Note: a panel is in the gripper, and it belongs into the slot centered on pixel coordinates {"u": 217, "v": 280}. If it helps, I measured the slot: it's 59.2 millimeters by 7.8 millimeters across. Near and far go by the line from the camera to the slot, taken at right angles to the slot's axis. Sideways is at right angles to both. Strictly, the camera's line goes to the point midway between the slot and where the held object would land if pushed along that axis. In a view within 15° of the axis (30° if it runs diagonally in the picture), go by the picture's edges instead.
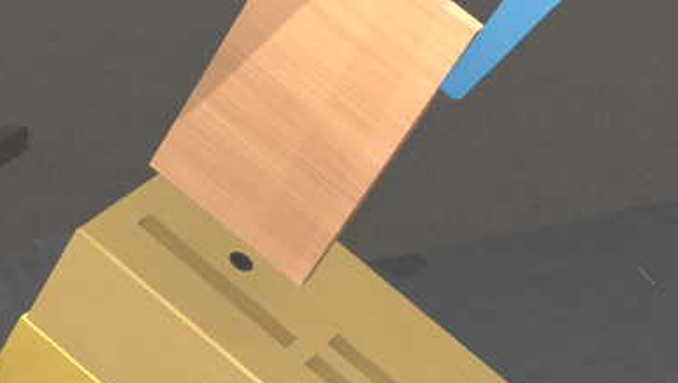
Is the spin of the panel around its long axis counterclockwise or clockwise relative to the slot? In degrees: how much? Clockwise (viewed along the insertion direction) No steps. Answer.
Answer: 0°
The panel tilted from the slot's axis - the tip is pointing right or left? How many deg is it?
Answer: 0°
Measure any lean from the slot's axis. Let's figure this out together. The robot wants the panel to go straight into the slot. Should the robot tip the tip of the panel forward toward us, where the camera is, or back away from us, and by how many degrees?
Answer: Back away from us, 4 degrees.
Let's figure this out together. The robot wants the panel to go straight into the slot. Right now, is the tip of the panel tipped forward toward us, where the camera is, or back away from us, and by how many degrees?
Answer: Forward toward us, 4 degrees.
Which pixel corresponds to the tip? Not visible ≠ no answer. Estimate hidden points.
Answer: (228, 222)
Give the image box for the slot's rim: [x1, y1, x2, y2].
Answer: [136, 213, 298, 348]
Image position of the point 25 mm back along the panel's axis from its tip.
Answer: (268, 160)
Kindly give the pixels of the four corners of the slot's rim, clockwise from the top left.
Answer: (136, 222), (150, 213), (298, 338), (285, 348)
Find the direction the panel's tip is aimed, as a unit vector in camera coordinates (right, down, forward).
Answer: [-0.44, 0.66, 0.61]
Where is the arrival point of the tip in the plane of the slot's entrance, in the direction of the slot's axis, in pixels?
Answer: (198, 269)
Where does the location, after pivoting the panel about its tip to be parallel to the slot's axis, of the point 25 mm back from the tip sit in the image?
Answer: (266, 162)
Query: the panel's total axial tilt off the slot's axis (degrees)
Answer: 4
